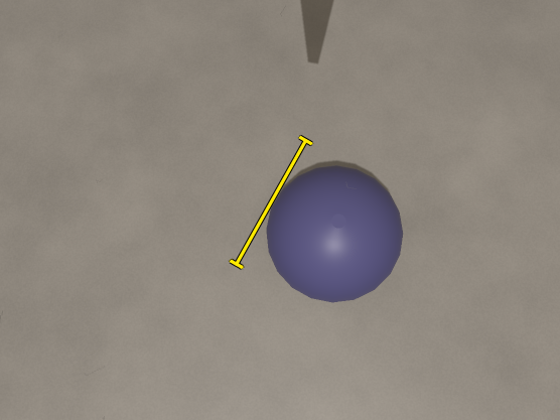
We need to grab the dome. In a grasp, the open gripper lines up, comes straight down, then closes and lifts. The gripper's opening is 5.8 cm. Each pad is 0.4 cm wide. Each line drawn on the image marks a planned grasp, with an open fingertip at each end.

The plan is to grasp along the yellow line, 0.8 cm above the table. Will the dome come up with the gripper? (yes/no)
no
